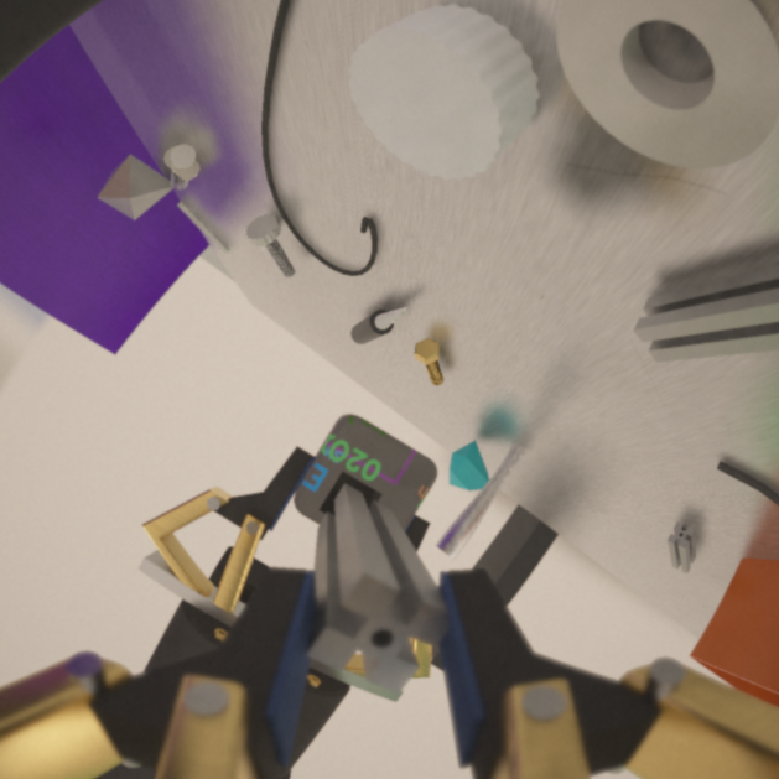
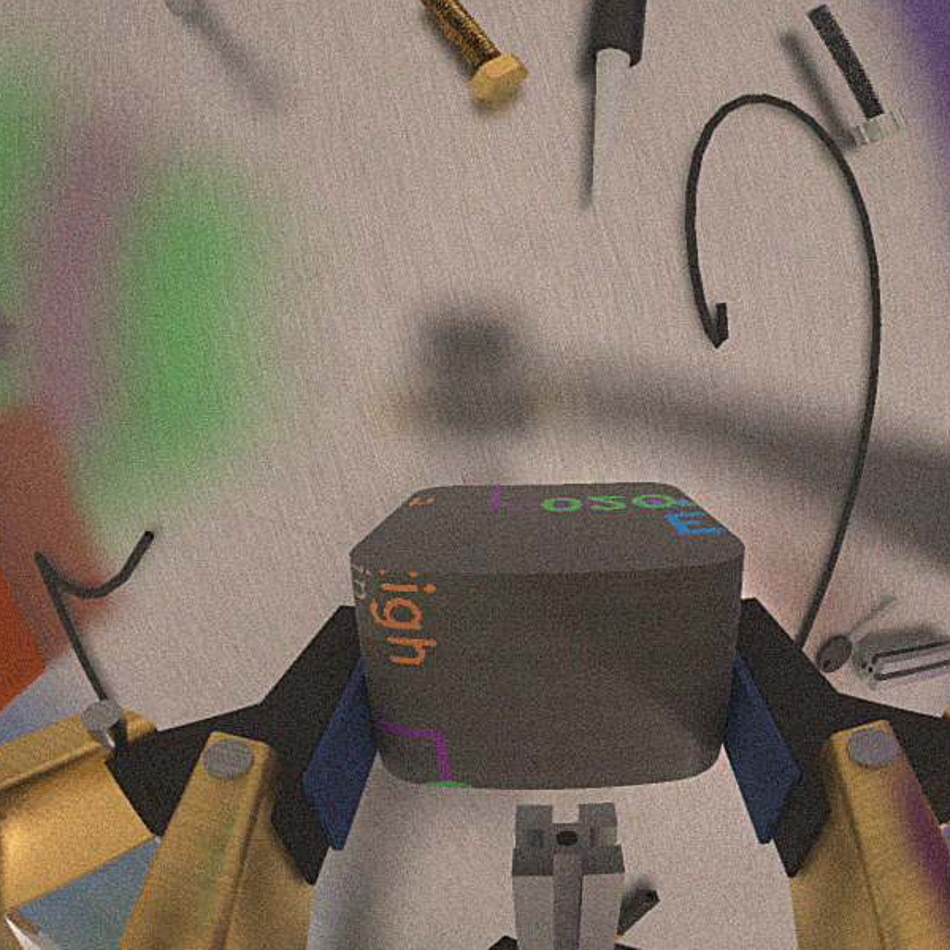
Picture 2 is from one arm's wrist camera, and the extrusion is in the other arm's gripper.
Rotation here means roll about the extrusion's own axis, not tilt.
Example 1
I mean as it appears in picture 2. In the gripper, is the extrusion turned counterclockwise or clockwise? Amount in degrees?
30.9 deg counterclockwise
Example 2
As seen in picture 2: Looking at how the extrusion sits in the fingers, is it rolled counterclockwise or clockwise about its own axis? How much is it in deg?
30.9 deg counterclockwise
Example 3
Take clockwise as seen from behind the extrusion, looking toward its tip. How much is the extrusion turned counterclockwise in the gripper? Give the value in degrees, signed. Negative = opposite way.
-30.9
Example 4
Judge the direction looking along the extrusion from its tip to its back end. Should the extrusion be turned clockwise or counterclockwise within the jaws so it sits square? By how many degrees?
30.9 deg clockwise
